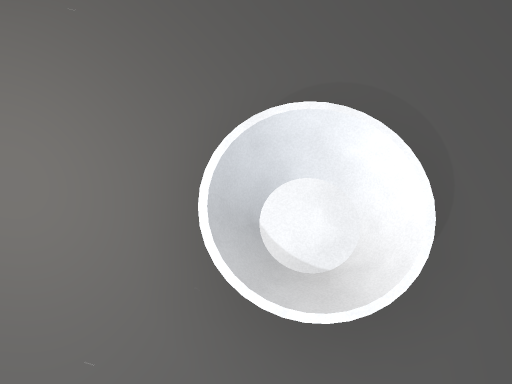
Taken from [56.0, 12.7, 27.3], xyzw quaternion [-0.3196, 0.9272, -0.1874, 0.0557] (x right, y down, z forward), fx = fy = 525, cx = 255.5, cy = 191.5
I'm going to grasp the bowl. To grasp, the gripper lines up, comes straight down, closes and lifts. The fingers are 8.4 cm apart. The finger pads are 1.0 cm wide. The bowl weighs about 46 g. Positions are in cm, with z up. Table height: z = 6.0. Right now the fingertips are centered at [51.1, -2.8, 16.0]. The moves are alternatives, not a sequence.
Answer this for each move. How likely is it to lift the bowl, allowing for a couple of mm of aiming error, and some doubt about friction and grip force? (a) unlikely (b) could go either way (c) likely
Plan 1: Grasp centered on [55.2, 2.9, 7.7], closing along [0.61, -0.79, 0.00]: a
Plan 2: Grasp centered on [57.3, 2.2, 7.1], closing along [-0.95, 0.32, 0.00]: b
